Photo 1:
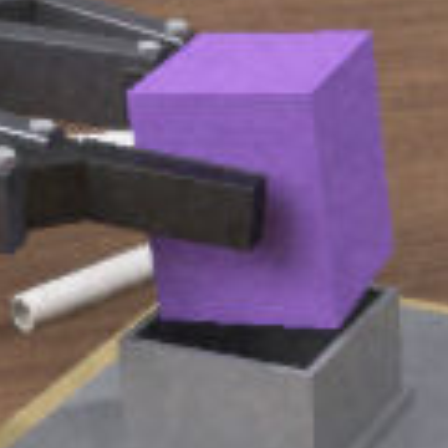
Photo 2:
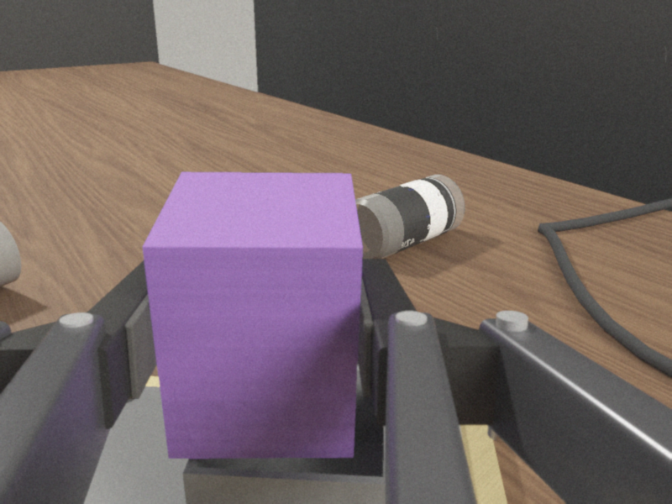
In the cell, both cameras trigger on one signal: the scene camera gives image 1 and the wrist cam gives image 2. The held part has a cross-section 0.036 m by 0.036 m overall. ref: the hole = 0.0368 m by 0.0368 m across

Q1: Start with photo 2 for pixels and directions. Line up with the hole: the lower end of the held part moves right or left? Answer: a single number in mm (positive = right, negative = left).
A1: 7.2
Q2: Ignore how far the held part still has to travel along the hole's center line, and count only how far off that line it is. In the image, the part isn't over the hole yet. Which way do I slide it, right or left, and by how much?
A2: Right, 7.2 mm
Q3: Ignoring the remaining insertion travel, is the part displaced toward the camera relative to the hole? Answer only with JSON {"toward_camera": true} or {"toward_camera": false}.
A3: {"toward_camera": false}
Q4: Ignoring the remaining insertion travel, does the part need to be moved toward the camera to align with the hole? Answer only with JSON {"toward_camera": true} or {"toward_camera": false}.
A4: {"toward_camera": true}
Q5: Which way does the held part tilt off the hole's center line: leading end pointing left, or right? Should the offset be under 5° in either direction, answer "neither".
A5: neither
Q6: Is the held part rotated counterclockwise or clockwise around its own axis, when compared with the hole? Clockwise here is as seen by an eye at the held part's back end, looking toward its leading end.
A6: Counterclockwise
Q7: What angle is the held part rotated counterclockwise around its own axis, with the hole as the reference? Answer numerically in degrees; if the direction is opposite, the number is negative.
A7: 6
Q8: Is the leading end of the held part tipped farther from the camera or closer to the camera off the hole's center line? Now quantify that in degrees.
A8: Farther, 4°
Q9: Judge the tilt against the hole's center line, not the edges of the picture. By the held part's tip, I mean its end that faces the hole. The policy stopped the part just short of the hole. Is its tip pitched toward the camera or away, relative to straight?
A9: Its tip is pitched away from the camera.
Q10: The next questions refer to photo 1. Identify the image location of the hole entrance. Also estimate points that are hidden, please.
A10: x=261, y=313
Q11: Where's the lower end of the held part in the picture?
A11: x=280, y=283
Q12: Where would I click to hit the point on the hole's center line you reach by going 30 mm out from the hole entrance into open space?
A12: x=253, y=168
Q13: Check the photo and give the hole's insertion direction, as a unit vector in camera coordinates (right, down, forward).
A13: [0.05, 0.94, 0.34]
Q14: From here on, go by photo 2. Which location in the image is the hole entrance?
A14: x=300, y=414
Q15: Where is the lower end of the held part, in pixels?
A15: x=266, y=398
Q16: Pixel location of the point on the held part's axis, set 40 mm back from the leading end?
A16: x=261, y=233
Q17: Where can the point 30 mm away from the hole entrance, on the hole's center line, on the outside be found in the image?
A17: x=296, y=291
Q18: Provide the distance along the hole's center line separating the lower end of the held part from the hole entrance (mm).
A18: 3.2 mm
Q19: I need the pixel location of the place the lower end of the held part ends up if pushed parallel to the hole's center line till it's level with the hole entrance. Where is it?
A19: x=267, y=411
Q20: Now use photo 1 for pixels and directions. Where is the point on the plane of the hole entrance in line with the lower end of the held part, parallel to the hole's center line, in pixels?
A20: x=280, y=298
